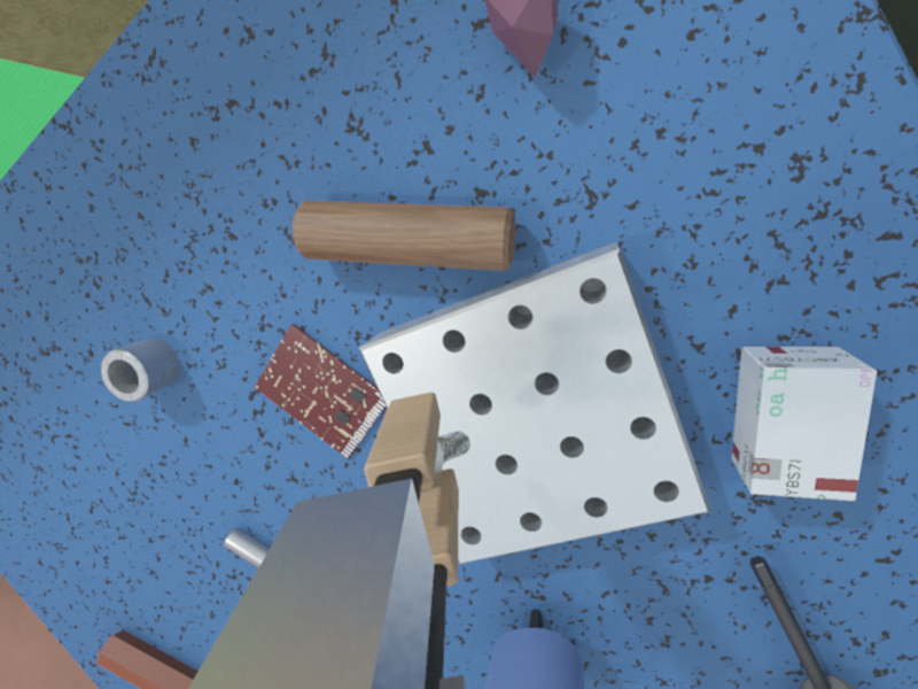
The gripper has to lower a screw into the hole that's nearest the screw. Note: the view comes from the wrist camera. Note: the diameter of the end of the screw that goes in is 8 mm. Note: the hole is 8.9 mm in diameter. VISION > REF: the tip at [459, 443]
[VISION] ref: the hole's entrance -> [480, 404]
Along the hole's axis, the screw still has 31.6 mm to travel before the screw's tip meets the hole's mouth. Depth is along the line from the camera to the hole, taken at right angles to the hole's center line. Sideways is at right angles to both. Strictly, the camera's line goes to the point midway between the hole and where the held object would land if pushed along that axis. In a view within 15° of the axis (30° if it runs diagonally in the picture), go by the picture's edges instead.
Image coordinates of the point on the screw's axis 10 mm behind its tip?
[447, 447]
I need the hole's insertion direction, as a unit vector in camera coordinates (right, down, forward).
[0.22, -0.28, 0.93]
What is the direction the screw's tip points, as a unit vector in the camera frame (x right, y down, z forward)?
[0.35, 0.06, 0.94]
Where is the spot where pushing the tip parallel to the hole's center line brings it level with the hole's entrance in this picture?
[478, 404]
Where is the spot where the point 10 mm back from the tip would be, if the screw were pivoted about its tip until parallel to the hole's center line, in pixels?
[451, 458]
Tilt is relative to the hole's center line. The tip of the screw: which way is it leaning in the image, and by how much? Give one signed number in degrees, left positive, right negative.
-15°
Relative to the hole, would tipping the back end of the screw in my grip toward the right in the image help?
Yes
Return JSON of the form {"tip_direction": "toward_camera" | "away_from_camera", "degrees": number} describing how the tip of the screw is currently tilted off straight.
{"tip_direction": "away_from_camera", "degrees": 14}
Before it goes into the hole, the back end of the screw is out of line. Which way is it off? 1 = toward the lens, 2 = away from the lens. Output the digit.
1
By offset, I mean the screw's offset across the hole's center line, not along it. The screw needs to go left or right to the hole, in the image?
Right
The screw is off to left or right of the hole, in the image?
Left
